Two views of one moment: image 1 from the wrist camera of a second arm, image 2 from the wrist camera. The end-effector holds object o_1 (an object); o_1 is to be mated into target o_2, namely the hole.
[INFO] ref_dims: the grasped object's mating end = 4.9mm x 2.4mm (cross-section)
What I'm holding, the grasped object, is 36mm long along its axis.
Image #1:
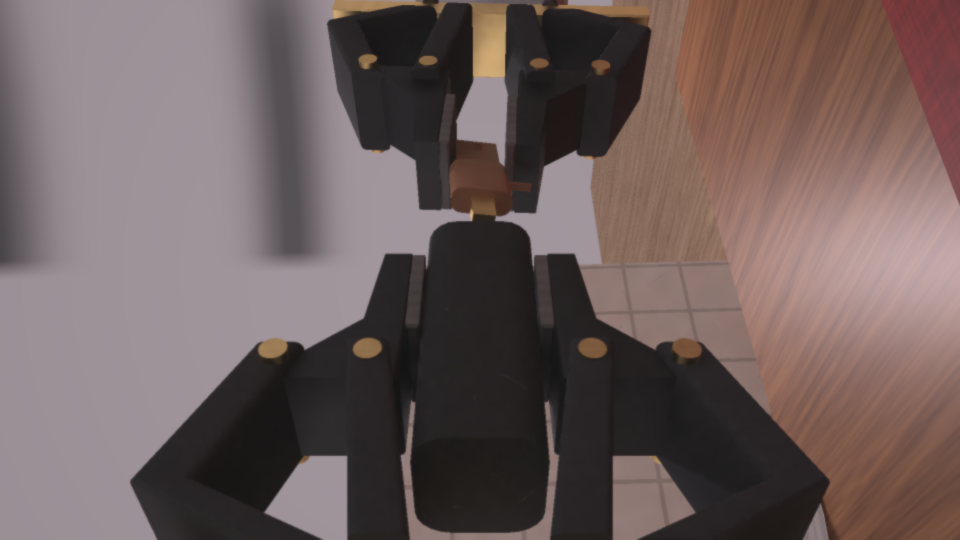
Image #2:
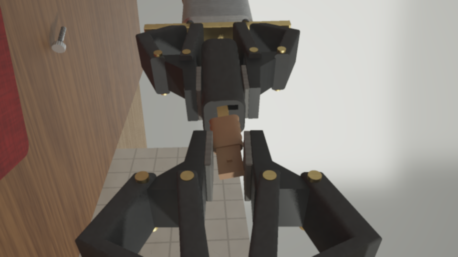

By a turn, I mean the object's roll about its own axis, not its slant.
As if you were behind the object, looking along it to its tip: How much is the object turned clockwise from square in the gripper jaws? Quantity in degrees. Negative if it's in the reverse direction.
-7
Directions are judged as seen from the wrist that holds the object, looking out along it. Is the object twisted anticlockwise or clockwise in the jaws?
Anticlockwise
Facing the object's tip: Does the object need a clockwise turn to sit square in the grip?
No
